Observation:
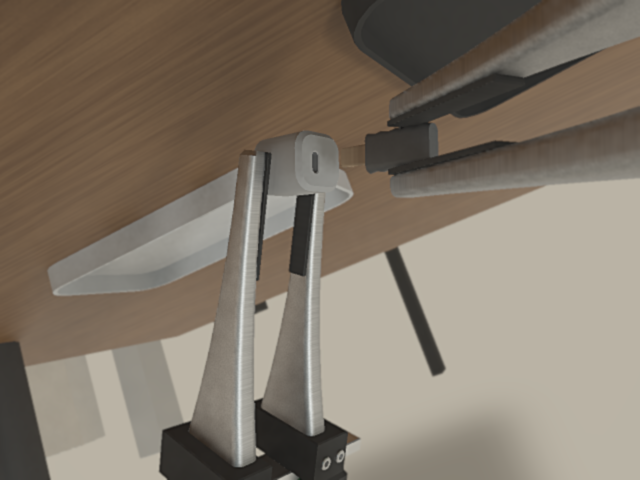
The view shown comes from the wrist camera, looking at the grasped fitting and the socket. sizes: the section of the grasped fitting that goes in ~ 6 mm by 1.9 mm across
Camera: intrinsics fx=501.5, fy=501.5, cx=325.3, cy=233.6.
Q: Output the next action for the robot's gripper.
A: It's lined up and straight, so guide it straight in.
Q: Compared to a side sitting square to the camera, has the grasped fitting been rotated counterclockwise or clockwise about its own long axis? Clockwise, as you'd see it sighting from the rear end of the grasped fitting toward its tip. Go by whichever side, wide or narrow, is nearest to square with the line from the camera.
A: clockwise
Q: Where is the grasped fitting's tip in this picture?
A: (342, 157)
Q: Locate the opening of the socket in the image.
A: (315, 162)
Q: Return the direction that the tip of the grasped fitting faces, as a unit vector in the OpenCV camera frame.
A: [-0.74, 0.02, 0.68]
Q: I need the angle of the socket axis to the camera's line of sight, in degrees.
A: 47°
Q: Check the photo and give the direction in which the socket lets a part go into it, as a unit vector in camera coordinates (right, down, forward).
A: [-0.74, 0.02, 0.68]
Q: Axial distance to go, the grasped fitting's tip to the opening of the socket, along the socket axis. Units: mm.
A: 11.5 mm
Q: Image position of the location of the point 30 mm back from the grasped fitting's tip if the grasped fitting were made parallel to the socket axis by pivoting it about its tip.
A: (428, 144)
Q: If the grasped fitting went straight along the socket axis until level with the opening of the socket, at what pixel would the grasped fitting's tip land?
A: (315, 162)
